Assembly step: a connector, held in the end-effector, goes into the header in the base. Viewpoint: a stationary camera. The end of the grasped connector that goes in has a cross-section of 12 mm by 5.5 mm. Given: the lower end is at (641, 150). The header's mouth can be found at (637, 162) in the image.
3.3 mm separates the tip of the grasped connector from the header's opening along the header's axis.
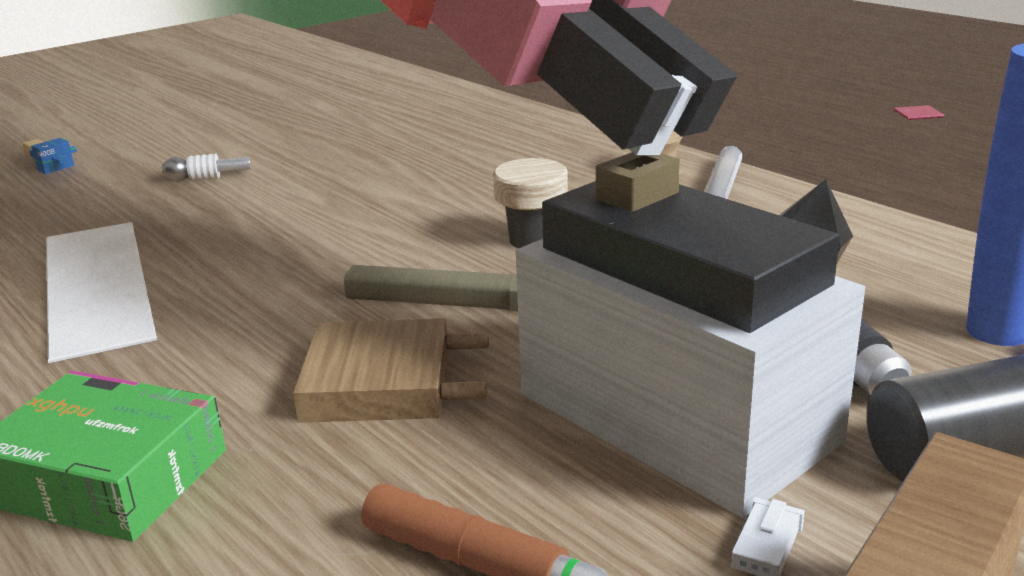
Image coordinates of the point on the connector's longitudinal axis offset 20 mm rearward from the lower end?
(672, 92)
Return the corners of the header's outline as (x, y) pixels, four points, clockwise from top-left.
(616, 165), (644, 155), (659, 159), (631, 170)
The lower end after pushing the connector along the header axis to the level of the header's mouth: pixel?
(641, 161)
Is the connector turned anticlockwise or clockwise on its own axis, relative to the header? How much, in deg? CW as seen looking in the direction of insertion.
Anticlockwise, 2.1 degrees
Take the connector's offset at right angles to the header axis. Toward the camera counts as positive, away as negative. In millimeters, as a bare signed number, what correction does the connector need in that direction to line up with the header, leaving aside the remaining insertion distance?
1.4
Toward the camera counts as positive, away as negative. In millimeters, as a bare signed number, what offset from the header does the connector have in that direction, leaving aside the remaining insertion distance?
-1.4
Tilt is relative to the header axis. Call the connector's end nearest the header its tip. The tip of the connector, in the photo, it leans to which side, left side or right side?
left
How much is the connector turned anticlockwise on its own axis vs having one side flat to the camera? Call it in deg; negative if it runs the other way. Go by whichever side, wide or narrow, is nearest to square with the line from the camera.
-30.5
